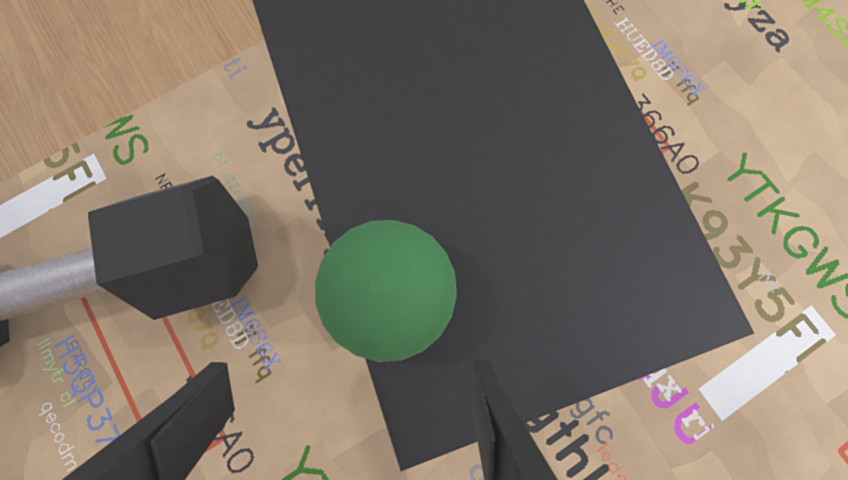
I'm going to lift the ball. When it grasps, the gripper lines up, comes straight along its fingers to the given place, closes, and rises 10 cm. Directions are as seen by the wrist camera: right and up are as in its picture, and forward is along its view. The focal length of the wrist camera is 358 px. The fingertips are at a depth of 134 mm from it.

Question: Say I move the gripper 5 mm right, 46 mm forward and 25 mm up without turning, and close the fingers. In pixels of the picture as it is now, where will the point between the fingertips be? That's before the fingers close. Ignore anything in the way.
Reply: [379, 298]

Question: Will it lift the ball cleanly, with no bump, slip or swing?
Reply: Yes
